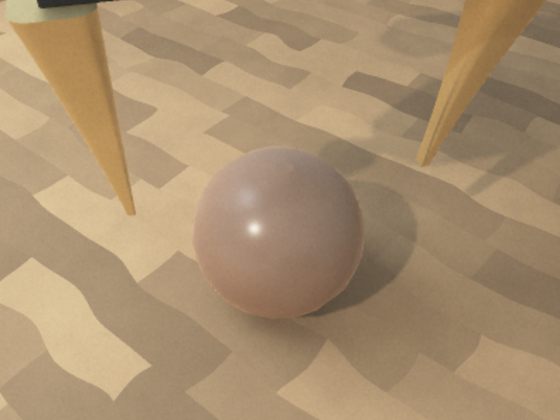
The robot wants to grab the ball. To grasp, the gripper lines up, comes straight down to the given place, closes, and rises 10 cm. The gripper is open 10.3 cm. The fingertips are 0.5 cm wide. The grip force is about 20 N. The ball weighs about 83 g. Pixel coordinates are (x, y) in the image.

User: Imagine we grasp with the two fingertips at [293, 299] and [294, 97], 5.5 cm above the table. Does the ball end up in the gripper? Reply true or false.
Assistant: false
